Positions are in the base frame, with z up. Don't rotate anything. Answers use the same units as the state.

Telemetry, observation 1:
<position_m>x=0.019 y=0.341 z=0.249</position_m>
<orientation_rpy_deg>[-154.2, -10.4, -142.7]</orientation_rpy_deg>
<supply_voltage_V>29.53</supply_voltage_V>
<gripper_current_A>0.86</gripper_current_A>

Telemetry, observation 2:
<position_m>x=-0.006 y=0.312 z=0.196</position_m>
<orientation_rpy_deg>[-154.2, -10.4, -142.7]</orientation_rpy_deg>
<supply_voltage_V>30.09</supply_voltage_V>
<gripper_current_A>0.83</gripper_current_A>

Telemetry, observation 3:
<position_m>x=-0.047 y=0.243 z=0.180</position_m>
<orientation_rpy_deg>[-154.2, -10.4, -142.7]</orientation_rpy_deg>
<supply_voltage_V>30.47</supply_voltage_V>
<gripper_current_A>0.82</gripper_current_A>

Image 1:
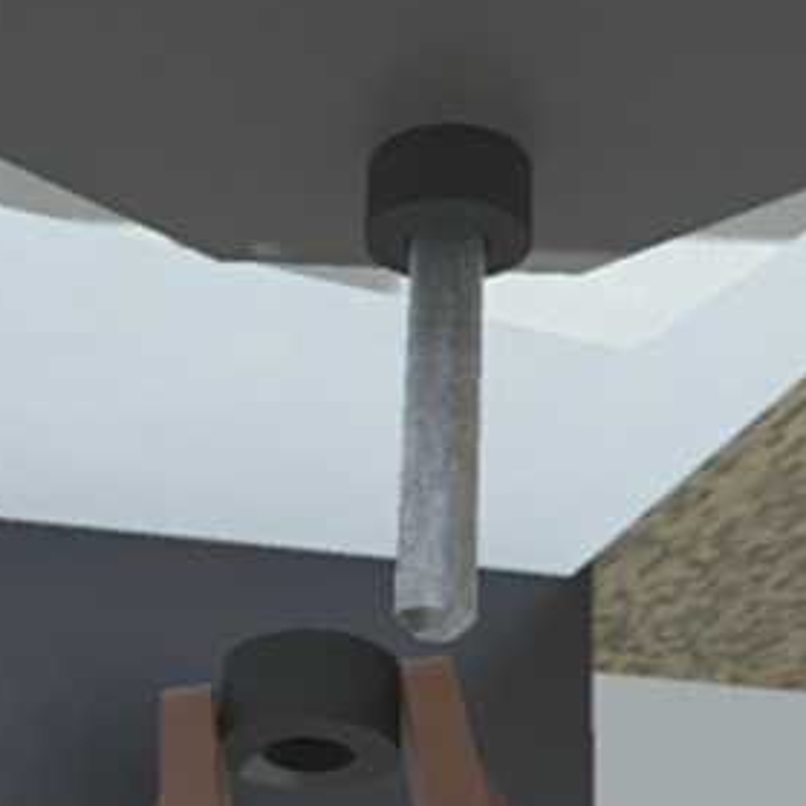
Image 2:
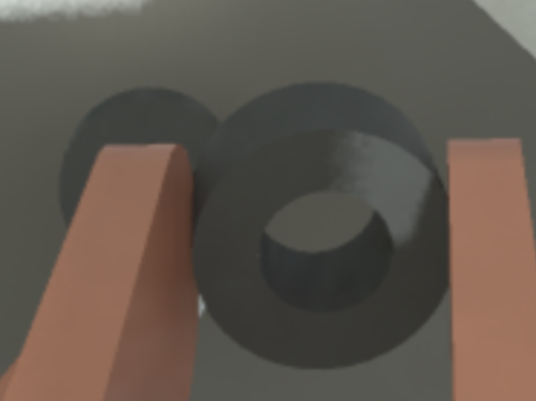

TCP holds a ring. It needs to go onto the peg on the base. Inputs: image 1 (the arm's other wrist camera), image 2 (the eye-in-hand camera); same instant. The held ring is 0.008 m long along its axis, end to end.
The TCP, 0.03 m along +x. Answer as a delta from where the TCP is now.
x=0.030 y=0.000 z=0.000

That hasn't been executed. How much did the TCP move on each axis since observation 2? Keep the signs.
x=-0.041 y=-0.069 z=-0.016
